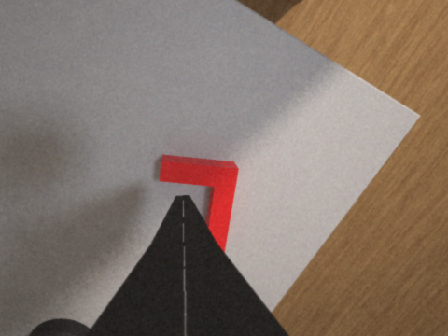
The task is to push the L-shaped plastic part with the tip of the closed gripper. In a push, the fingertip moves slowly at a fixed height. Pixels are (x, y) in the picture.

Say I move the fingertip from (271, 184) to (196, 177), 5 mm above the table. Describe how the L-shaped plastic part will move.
It slides, and turns counterclockwise by about 30° (seen from above).
